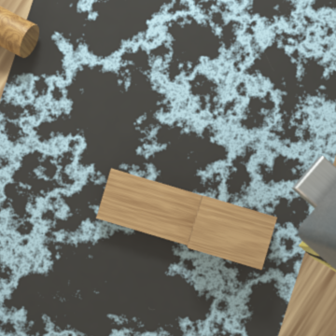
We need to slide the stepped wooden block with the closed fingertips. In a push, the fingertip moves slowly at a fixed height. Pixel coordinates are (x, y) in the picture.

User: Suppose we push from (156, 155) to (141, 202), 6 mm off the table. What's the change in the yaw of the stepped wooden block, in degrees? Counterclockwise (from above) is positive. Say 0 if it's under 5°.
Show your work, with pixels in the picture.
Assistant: In the picture, it goes mostly down.
The center of mass is at (200, 221).
The push's line passes left of the center of mass.
Pushing down, left of the center of mass, turns it counterclockwise.
Answer: 21
